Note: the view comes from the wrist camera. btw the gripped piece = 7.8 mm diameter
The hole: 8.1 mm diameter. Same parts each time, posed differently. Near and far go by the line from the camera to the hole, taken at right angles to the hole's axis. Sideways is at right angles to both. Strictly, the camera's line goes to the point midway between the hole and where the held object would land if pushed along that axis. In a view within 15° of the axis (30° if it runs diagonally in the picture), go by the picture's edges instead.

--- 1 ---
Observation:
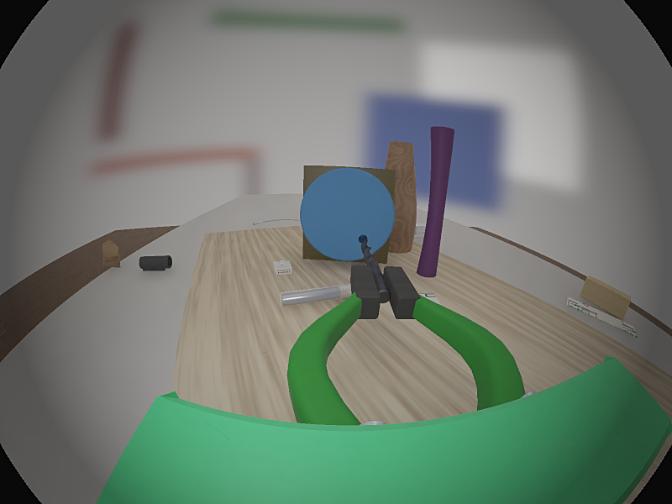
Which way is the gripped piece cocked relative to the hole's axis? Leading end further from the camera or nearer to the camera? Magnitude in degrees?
Nearer, 1°
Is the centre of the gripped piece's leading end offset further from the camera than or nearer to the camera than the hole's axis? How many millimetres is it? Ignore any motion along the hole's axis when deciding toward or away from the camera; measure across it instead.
Nearer, 1.5 mm
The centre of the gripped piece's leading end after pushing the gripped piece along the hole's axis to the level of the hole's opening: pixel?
(363,237)
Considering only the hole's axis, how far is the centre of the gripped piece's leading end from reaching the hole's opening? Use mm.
Can't tell exactly from this far: about 3 to 26 mm. A closer look would settle it.

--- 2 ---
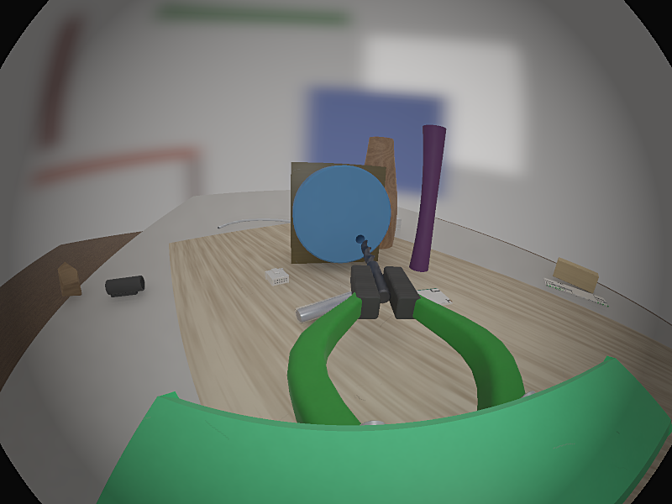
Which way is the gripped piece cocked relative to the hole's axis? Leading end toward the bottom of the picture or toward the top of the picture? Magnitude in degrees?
Down, 2°
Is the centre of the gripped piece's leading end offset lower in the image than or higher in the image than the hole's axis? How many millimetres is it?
0.0 mm
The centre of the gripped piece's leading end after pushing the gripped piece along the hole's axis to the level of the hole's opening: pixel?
(360,239)
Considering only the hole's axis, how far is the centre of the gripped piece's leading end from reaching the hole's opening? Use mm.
12.2 mm

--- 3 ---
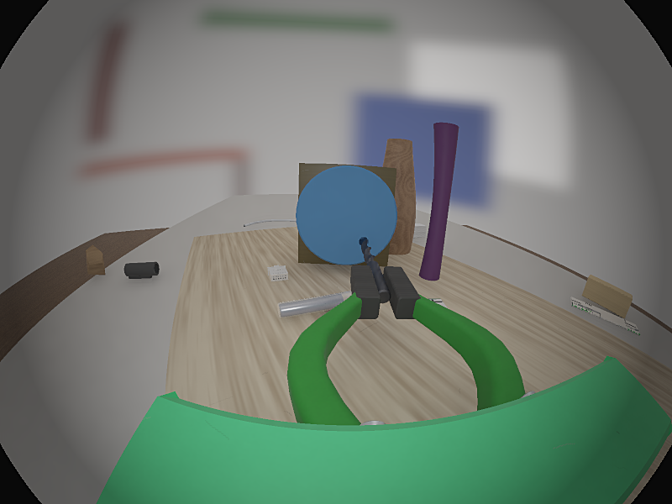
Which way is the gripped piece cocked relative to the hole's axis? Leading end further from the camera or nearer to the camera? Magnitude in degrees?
0°
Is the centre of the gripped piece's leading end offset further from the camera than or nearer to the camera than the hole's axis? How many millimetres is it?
0.0 mm
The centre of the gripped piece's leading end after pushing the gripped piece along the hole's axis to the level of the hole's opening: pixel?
(363,241)
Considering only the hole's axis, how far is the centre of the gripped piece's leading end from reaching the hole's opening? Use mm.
Can't tell exactly from this far: about 0 to 12 mm. A closer look would settle it.

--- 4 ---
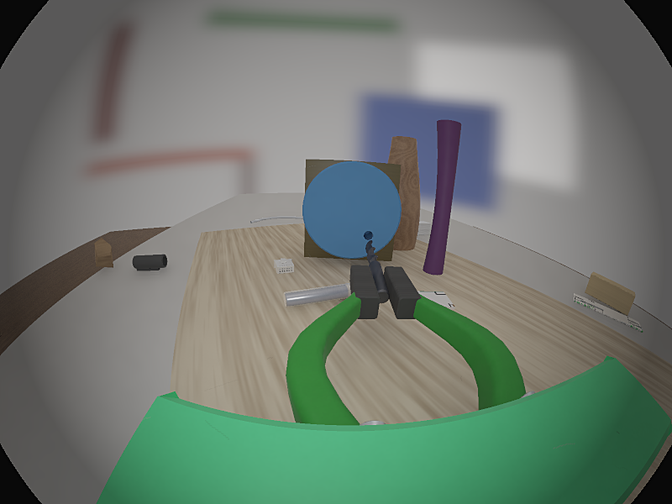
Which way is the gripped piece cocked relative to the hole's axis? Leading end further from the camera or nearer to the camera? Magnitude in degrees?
Further, 1°
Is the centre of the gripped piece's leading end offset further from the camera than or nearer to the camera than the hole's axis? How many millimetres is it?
Further, 3.8 mm
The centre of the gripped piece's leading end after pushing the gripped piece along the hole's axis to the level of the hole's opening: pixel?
(367,240)
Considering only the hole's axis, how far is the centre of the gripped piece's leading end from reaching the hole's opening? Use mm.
Can't tell exactly from this far: about 0 to 18 mm. A closer look would settle it.

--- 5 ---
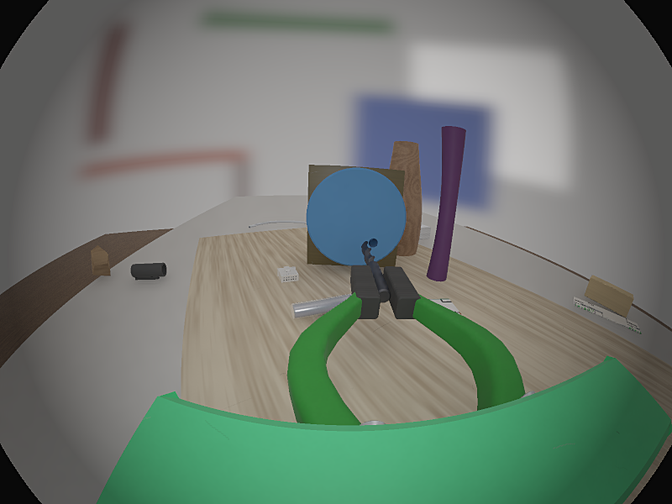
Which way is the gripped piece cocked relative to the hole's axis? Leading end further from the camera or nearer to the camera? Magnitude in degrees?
0°
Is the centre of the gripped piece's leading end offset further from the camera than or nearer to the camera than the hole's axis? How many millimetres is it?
Nearer, 4.0 mm
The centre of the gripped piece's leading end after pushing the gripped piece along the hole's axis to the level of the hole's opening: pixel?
(363,242)
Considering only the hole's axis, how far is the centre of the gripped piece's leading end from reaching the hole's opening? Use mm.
Can't tell exactly from this far: about 0 to 14 mm. A closer look would settle it.

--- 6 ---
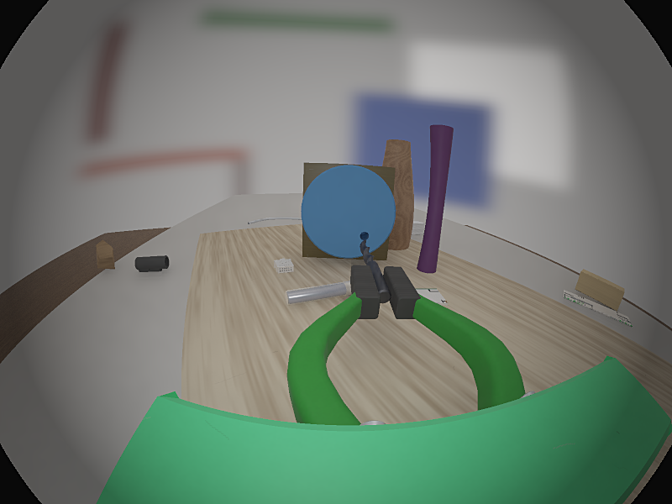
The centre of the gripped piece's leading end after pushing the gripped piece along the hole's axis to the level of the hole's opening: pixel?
(360,237)
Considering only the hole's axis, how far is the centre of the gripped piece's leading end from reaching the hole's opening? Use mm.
Can't tell exactly from this far: about 4 to 27 mm. A closer look would settle it.

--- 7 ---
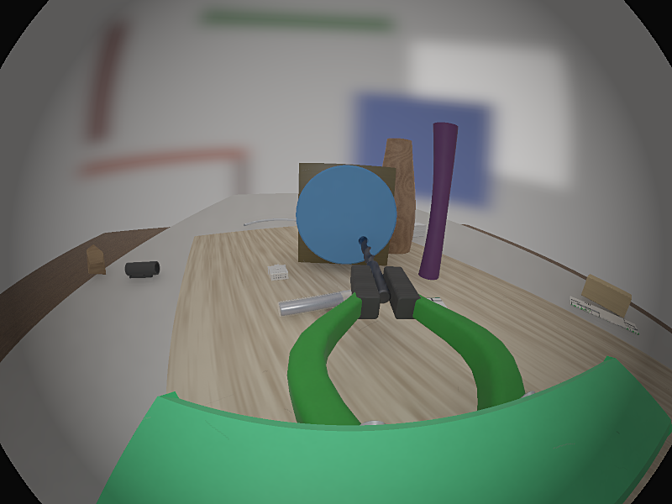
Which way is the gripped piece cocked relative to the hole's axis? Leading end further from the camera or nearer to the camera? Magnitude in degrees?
0°
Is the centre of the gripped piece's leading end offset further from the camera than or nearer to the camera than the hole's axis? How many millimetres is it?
0.0 mm
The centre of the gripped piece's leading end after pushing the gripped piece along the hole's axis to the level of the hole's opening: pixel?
(363,241)
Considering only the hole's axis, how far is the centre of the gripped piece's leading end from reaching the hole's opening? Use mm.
Can't tell exactly from this far: about 0 to 13 mm. A closer look would settle it.

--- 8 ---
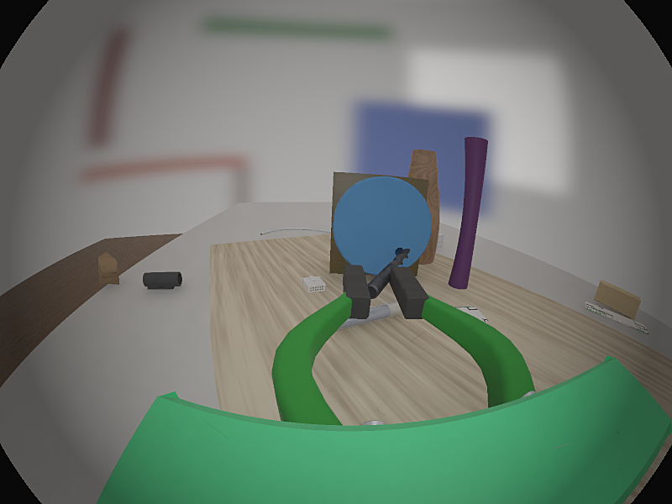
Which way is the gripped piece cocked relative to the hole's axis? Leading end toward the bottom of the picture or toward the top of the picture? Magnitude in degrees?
Down, 2°
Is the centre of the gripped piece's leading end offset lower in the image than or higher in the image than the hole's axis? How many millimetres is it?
Higher, 2.8 mm
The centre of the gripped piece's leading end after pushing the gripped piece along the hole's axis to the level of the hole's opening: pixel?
(403,249)
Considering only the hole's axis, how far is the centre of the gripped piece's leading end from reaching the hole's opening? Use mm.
8.9 mm
